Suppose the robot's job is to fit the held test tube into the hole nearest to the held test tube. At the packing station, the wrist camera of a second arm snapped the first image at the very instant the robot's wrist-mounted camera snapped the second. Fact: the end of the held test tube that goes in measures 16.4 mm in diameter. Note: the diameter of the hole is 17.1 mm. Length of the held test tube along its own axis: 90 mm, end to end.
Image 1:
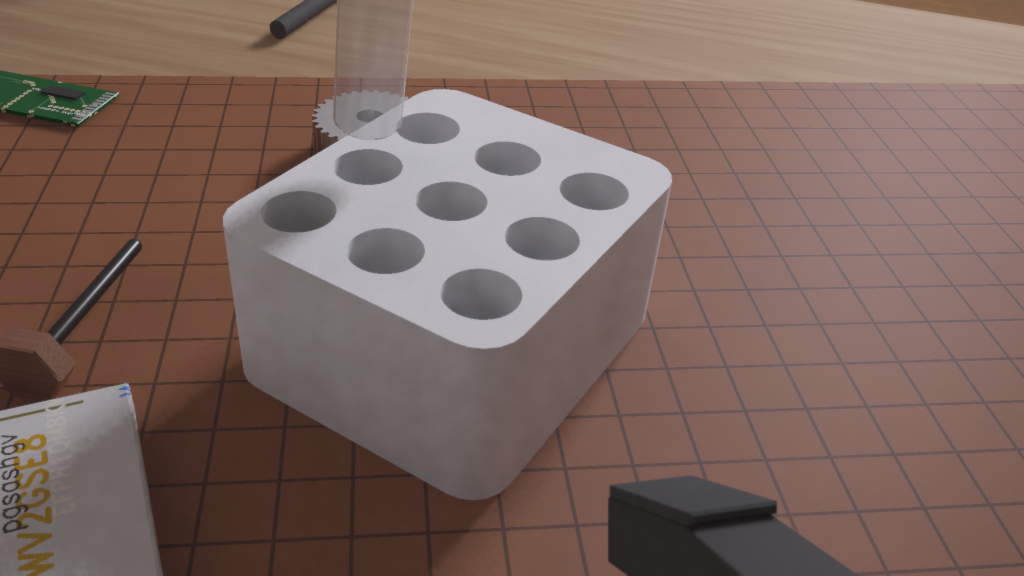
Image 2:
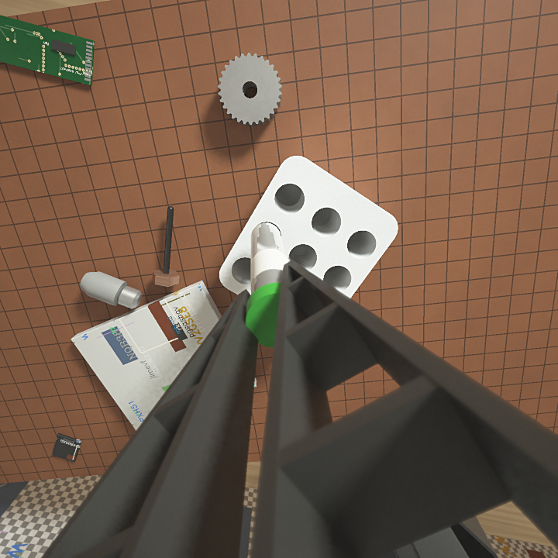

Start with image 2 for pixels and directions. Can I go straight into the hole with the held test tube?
Not yet. Swing the held test tube's tail end 5 degrees left and 5 degrees up in the image, pivoting on its tip. Shift the held test tube 2 mm down in the image. Then slide it straight in.

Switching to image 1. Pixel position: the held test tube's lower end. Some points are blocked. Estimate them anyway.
(367, 122)

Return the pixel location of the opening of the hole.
(368, 166)

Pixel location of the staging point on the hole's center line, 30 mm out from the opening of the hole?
(364, 52)

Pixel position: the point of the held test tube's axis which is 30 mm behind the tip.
(374, 8)

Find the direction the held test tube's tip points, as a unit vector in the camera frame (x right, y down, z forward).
[-0.15, 0.73, 0.67]

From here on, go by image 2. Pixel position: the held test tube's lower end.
(265, 236)

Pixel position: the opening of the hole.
(266, 236)

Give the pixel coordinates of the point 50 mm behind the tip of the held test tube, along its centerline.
(270, 271)

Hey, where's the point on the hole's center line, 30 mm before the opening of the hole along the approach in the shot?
(264, 248)

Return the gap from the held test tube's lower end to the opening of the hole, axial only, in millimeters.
11 mm

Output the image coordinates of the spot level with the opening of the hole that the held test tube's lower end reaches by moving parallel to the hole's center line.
(266, 232)

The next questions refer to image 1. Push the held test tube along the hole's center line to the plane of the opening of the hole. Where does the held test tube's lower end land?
(368, 162)

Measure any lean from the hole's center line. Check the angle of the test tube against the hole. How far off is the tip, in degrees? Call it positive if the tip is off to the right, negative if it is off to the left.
-4°
